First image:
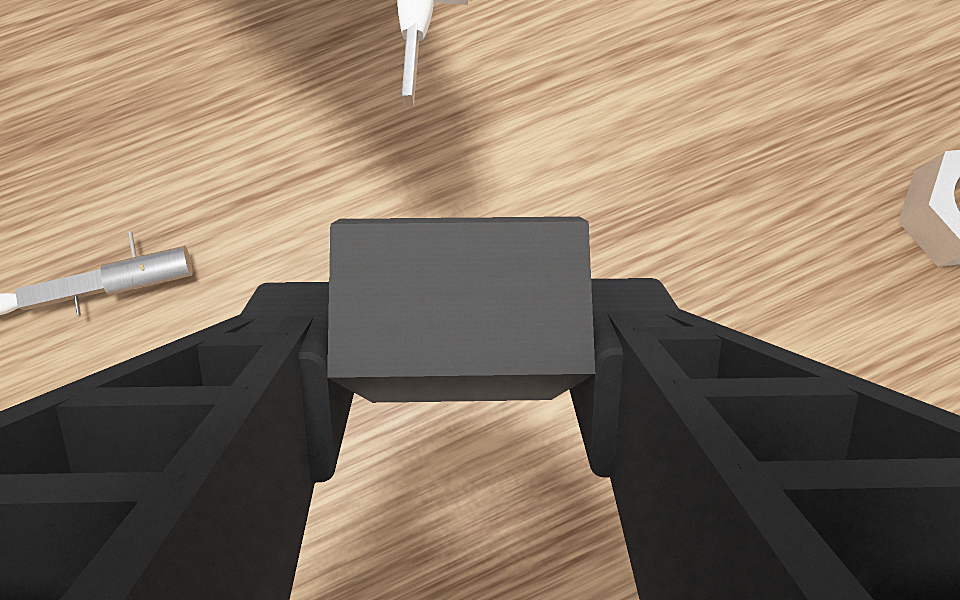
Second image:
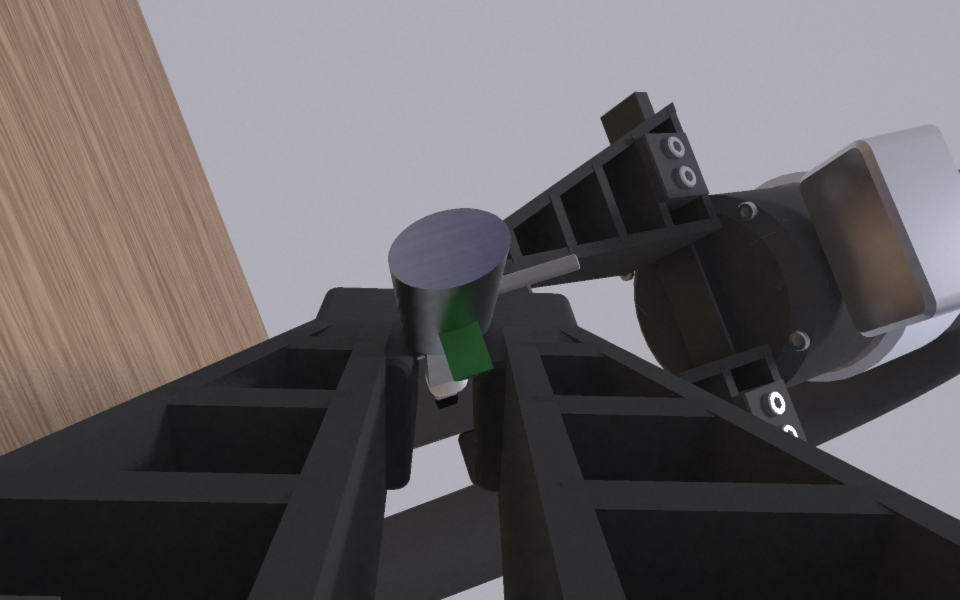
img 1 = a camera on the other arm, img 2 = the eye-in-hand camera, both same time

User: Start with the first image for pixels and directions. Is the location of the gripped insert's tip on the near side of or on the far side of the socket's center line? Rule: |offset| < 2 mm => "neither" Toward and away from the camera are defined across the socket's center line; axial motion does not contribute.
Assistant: neither
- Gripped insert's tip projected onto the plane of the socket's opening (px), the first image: (407, 267)
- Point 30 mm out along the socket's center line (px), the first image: (408, 49)
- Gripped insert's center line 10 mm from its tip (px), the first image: (413, 30)
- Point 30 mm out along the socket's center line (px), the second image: (447, 388)
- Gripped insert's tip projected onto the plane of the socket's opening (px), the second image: (445, 402)
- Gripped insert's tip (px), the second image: (445, 393)
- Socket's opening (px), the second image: (446, 401)
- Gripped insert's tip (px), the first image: (407, 100)

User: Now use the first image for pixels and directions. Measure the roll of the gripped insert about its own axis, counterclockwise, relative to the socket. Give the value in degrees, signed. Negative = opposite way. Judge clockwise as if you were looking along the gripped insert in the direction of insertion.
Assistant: 0

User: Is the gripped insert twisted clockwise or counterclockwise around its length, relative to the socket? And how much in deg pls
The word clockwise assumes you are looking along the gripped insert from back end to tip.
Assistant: 0°

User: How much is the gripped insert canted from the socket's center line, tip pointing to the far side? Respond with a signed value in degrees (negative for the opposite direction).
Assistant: 2
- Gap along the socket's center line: 22.7 mm
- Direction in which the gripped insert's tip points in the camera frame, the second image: [-0.05, 0.27, 0.96]
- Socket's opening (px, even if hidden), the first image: (408, 267)
